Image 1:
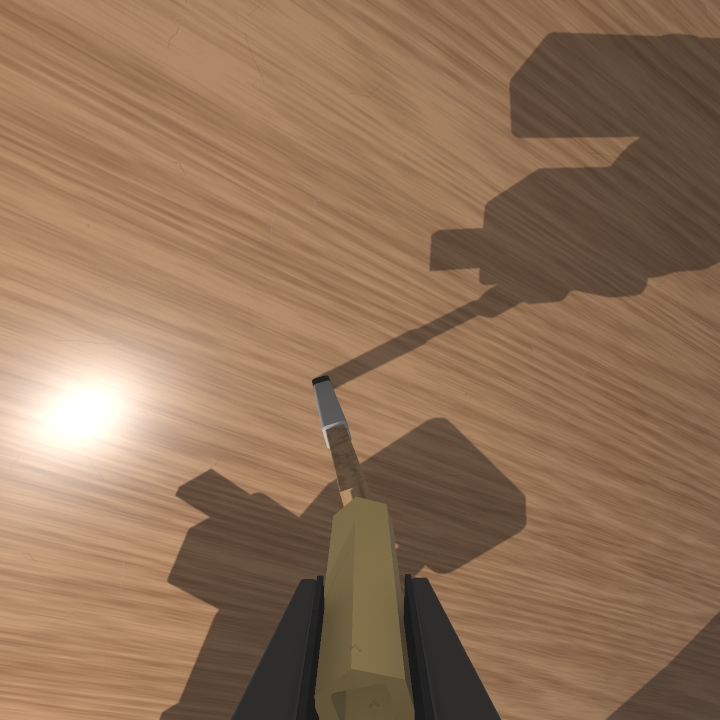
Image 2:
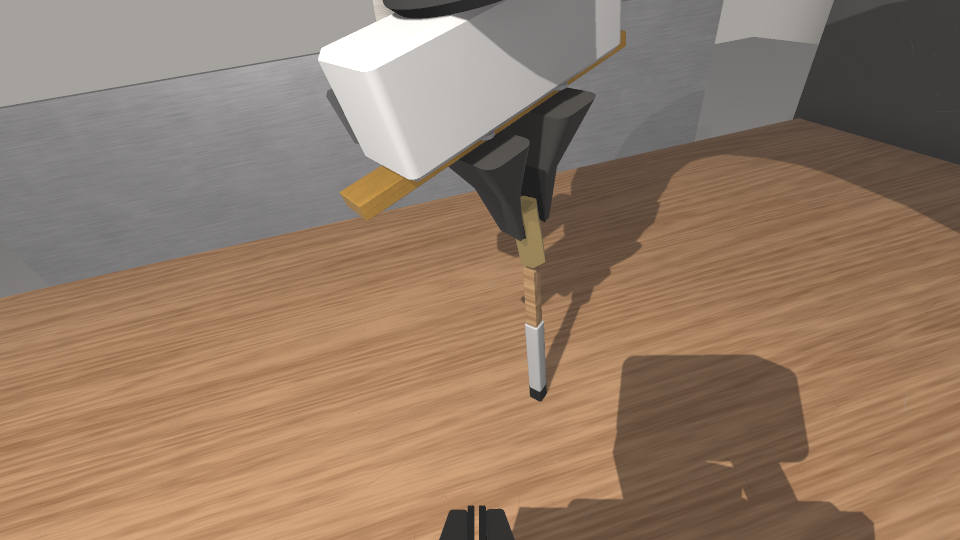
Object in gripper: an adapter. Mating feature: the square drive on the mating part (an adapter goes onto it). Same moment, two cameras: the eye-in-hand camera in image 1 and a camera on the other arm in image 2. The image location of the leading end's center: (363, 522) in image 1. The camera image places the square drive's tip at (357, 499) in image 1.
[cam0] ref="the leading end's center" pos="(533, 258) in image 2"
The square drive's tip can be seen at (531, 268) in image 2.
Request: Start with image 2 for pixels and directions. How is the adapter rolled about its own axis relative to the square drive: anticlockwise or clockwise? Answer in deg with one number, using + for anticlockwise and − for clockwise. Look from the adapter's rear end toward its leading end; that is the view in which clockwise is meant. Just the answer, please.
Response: 0.7
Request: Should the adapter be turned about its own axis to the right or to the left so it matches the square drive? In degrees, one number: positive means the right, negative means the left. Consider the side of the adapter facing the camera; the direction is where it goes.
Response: -0.7
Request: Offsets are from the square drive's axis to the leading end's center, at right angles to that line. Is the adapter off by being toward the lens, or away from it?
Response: Toward the lens, 0.7 mm.
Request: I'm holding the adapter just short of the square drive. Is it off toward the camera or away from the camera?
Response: It's off toward the camera.
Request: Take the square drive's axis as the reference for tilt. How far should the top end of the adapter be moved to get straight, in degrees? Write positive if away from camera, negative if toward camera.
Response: +9.5°
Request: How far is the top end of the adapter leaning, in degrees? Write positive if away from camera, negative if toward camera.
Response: -9.5°
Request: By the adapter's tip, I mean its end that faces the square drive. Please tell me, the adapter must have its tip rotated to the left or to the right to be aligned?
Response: To the left.
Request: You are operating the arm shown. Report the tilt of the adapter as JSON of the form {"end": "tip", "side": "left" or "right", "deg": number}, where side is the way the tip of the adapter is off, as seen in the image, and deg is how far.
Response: {"end": "tip", "side": "right", "deg": 5.7}
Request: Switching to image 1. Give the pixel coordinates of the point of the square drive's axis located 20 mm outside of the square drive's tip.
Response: (377, 567)
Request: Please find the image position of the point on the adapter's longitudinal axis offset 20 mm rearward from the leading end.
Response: (364, 612)
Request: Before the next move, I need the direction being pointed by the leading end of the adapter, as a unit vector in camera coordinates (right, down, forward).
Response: [-0.01, -0.25, 0.97]
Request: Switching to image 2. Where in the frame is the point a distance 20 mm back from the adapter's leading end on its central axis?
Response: (527, 227)
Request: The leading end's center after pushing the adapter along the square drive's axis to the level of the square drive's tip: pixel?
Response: (533, 268)
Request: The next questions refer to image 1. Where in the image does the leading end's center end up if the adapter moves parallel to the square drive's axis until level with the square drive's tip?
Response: (358, 505)
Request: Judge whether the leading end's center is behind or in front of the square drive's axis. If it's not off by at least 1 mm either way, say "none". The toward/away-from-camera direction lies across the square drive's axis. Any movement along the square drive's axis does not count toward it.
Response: Behind
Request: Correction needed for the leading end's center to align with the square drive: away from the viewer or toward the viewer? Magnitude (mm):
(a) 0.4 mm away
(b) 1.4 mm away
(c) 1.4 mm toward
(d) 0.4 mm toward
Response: c
